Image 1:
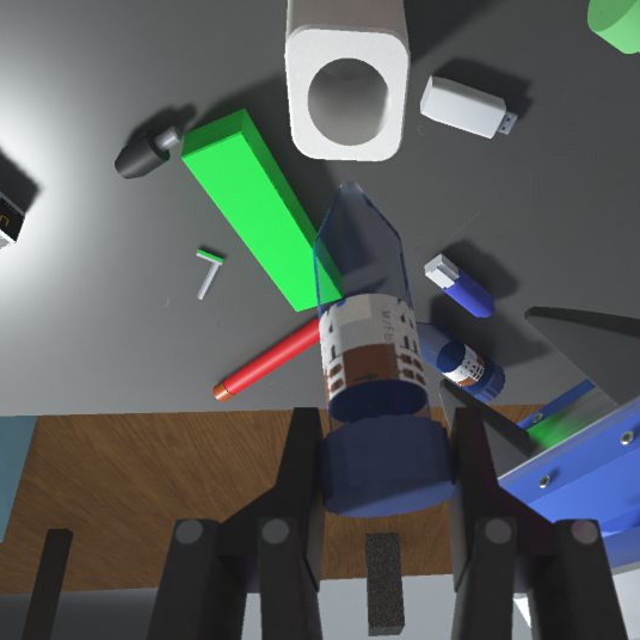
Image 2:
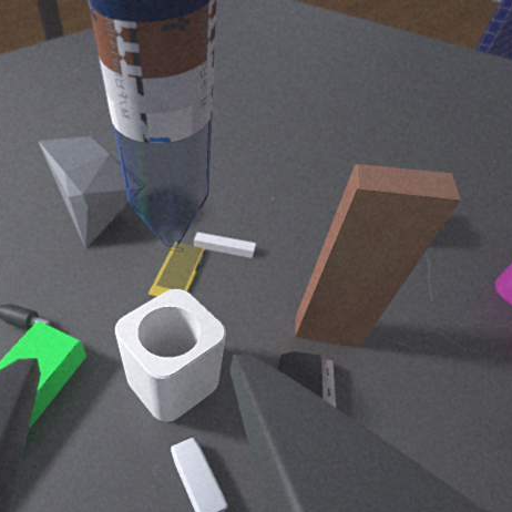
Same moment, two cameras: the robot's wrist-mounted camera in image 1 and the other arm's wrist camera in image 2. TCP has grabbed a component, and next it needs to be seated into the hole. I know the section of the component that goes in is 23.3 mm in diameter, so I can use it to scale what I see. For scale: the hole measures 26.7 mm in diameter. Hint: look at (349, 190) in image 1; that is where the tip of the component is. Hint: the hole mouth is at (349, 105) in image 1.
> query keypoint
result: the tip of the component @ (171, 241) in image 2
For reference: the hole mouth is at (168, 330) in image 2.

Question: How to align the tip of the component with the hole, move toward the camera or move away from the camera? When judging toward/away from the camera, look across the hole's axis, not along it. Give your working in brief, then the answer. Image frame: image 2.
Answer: Image 2: leading end at (171, 241), hole at (168, 330)
Image 1: leading end at (349, 190), hole at (349, 105)
Let g be the gap along the axis, d the offset away from image 2's camera, and s the offset to the right in image 2
s ≈ 2.5 mm
In image 2 it looks 29.6 mm out along the axis: 0.59 g + 0.81 d - 0.01 s = 29.6
In image 1 it looks 19.2 mm out along the axis: 0.49 g - 0.55 d - 0.68 s = 19.2
Solving: g = 46.1 mm, d = 3.0 mm
Final answer: Toward
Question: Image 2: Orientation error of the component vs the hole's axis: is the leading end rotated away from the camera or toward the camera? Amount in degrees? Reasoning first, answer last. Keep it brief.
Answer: Leading end at (171, 241)
50 mm back along its center line: (159, 81)
If it were straight, that would be at (166, 67)
The difference has a component of 11.3 px toward the camera
At about 1.9 px/mm, that's 11.3 / 1.9 = 5.9 mm
Its tail end leans asin(5.9 / 50) = 7° that way, so its leading end points away from the camera
Final answer: 7° away
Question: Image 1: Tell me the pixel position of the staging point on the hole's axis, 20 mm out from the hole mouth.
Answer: (350, 144)
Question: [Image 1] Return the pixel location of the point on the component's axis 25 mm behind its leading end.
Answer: (359, 263)
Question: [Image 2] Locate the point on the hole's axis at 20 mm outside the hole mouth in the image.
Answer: (167, 300)
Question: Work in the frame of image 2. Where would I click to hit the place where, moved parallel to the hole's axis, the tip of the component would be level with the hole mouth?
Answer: (174, 324)
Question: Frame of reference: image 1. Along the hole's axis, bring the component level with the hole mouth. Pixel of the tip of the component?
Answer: (345, 91)
